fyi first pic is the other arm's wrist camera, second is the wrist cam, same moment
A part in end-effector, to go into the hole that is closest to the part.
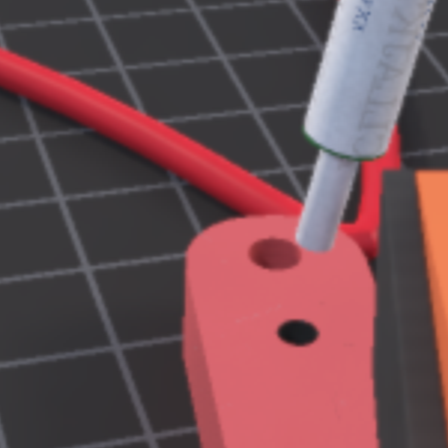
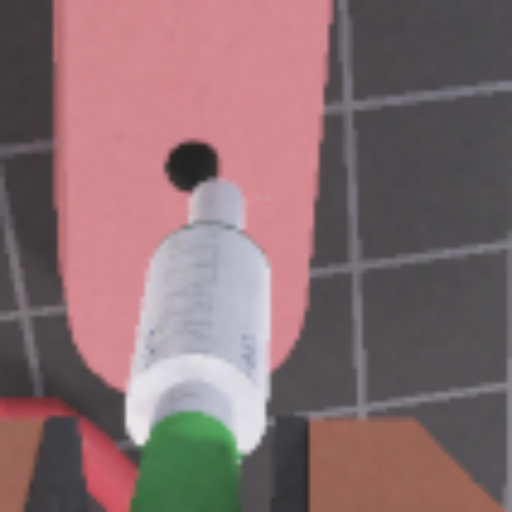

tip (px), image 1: [313, 242]
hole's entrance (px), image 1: [297, 332]
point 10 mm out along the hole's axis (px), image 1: [303, 273]
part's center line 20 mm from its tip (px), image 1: [355, 102]
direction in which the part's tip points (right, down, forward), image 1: [-0.24, 0.81, 0.53]
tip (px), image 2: [218, 202]
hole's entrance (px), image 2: [192, 166]
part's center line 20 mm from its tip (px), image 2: [207, 306]
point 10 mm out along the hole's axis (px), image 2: [207, 204]
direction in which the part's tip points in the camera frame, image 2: [0.00, -0.62, 0.79]
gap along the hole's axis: 17 mm
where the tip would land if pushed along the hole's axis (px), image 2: [192, 137]
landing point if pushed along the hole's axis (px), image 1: [303, 347]
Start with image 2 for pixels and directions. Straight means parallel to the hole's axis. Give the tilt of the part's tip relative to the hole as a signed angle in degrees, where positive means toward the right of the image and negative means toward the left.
+11.7°
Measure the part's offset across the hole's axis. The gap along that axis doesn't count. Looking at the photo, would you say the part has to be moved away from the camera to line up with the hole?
Yes
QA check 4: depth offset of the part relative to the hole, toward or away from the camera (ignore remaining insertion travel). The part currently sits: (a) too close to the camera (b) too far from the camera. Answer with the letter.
a
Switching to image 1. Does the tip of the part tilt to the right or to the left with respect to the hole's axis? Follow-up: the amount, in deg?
10.1 degrees left
